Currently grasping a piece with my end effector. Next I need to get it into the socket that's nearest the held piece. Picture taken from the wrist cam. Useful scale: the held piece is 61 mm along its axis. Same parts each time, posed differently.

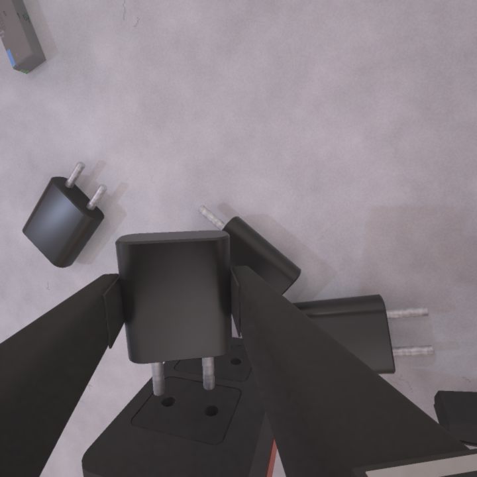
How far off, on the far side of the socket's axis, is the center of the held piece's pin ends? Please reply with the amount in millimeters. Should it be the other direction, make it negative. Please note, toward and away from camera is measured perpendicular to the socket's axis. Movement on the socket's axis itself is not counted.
-3
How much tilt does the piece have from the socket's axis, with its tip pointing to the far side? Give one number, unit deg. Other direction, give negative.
2
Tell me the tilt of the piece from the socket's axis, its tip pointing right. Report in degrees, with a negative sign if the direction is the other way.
0
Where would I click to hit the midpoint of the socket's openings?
(189, 405)

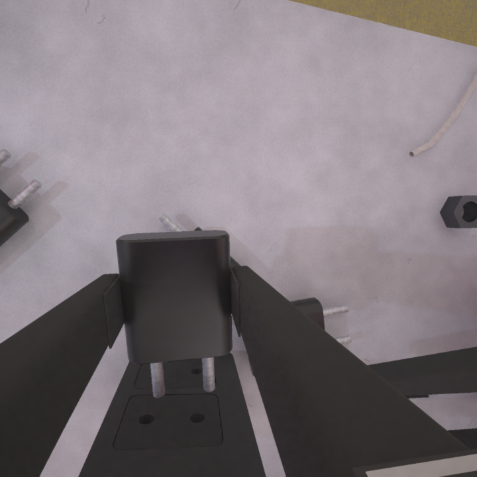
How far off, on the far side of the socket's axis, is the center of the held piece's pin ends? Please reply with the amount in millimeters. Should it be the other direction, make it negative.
0
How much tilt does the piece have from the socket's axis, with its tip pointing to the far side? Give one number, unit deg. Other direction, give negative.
5
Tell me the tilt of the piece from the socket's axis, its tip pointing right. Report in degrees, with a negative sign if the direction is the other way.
6
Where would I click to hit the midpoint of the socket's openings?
(172, 417)

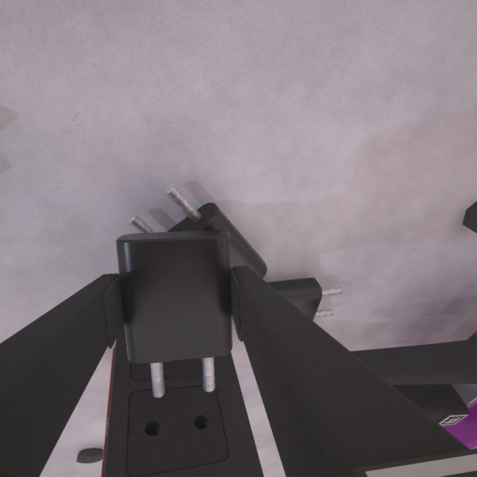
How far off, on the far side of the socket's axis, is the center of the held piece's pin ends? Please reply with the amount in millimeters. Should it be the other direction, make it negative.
5
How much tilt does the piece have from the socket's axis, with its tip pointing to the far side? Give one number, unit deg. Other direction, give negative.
-19
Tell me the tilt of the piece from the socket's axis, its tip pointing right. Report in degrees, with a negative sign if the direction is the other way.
21
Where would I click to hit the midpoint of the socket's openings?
(177, 424)

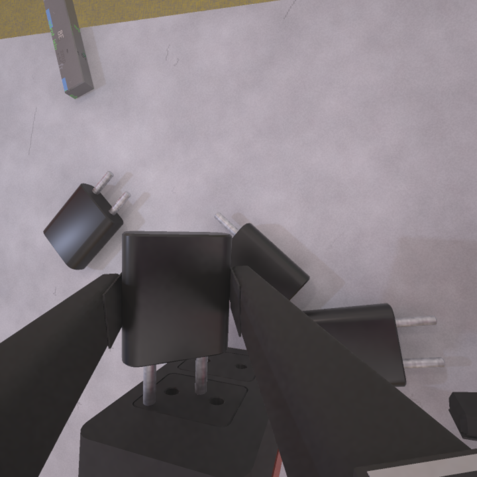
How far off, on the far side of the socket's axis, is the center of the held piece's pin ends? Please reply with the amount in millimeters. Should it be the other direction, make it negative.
-5
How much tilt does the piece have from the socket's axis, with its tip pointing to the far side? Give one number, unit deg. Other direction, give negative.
6
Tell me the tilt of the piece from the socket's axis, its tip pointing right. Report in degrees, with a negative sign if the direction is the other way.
1
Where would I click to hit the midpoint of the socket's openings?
(193, 395)

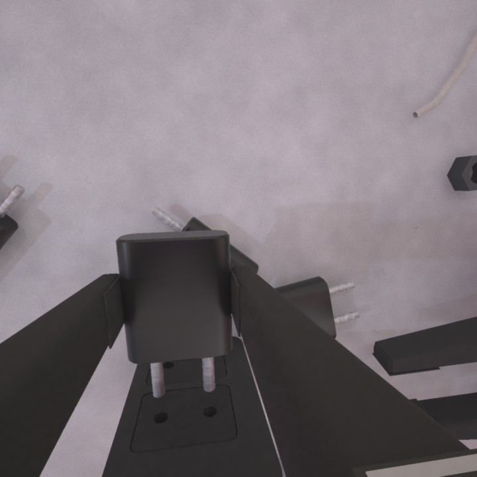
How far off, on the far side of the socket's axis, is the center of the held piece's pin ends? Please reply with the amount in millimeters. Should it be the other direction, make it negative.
0
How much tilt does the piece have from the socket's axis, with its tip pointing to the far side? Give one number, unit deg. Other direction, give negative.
0
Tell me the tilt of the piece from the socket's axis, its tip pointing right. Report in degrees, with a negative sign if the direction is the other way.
0
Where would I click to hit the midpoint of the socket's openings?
(185, 413)

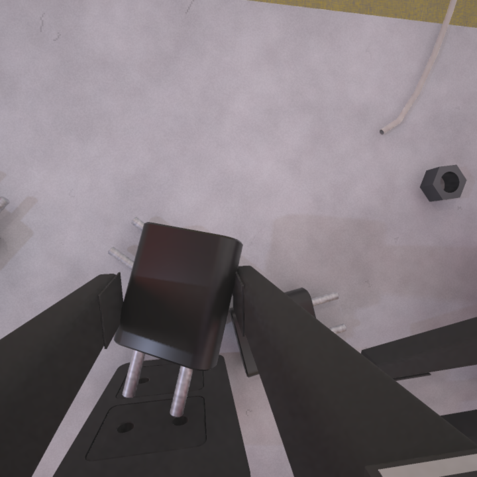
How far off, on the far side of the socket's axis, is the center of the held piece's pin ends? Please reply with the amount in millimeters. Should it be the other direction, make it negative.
-4
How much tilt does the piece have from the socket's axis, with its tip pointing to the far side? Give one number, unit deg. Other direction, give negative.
-3
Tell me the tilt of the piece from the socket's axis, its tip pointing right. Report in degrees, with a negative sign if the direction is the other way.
-17
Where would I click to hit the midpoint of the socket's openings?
(153, 423)
